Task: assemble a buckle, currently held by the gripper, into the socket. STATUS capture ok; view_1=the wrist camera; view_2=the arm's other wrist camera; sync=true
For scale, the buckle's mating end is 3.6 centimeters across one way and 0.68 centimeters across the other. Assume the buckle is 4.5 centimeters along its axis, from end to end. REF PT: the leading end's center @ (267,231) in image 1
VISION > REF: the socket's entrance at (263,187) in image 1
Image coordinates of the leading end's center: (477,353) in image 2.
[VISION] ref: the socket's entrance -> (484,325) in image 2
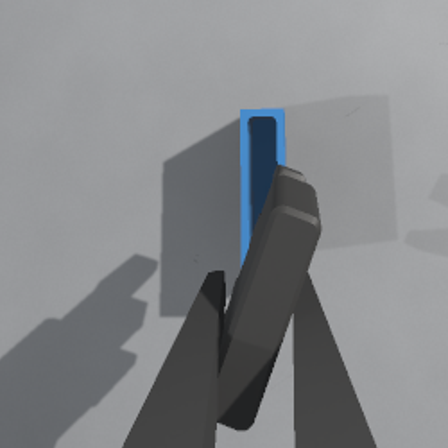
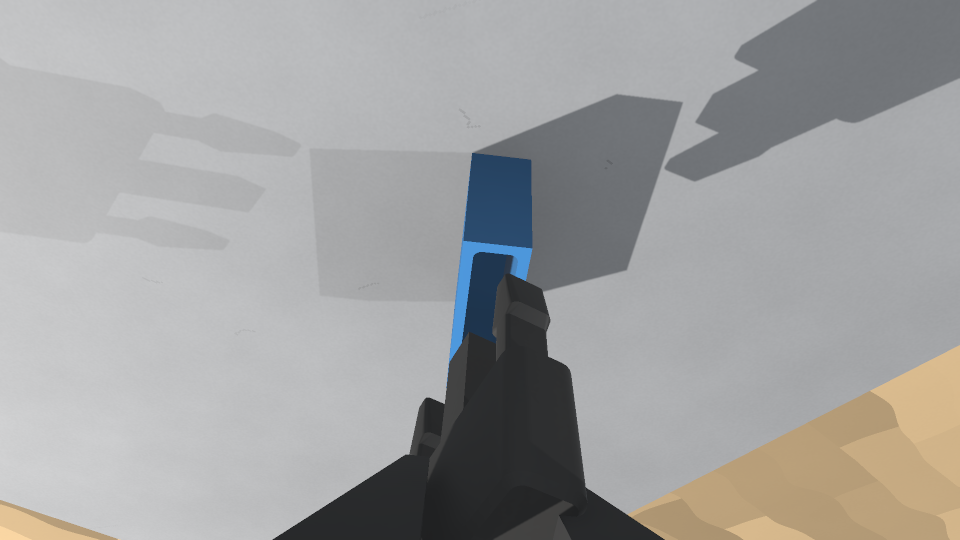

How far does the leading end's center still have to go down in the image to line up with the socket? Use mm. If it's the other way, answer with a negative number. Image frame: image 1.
-9
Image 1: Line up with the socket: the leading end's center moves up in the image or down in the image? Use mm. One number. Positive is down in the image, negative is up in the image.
-9
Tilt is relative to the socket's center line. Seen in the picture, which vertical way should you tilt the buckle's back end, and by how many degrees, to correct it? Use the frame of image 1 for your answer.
Up, 12°
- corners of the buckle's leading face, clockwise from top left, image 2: (506,271), (544,289), (451,424), (417,409)
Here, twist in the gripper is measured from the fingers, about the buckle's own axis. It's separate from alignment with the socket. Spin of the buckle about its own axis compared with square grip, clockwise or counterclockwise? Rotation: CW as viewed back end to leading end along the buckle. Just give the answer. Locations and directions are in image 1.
clockwise
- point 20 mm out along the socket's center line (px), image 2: (480,411)
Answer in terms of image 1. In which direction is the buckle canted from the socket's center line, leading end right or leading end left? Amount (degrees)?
left, 1°
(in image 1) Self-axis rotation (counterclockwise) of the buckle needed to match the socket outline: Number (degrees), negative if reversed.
+22
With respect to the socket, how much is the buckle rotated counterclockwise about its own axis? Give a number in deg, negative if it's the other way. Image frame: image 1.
-22
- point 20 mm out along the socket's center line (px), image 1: (259,192)
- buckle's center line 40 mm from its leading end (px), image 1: (262,306)
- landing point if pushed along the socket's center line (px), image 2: (481,289)
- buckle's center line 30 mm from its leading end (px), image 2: (469,493)
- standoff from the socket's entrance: 15 mm
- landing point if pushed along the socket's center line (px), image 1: (269,224)
